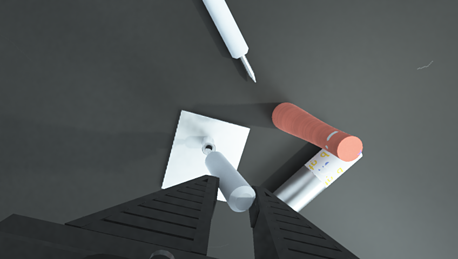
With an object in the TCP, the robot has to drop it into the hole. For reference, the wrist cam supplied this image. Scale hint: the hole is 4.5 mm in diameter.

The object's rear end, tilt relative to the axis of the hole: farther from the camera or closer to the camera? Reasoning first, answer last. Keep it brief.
Tip at (206, 148)
50 mm back along its center line: (233, 186)
If it were straight, that would be at (210, 186)
The difference has a component of 4.3 px farther from the camera
At about 2.15 px/mm, that's 4.3 / 2.15 = 2.0 mm
Its rear end leans asin(2.0 / 50) = 2° that way, so its tip points closer to the camera
So: farther
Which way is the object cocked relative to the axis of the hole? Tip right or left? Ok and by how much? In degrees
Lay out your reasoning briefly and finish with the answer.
Tip at (206, 148)
50 mm back along its center line: (233, 186)
If it were straight, that would be at (210, 186)
The difference has a component of 23.1 px right
At about 2.37 px/mm, that's 23.1 / 2.37 = 9.7 mm
Its rear end leans asin(9.7 / 50) = 11° that way, so its tip points left
So: 11° left
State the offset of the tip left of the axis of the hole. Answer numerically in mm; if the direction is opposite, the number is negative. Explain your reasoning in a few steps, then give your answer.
Tip at (206, 148), hole at (208, 149)
Gap along the axis ≈ 0.2 mm
Pushed straight in, it lands at (206, 148)
Its miss has a component of 2.7 px left
Scale that way ≈ 1.61 px/mm
Offset = 2.7 / 1.61 = 1.7 mm
So: 1.7
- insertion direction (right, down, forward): [-0.13, -0.24, 0.96]
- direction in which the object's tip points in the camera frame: [-0.32, -0.25, 0.91]
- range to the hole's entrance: 14.8 cm
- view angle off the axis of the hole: 19°
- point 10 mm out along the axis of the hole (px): (209, 154)
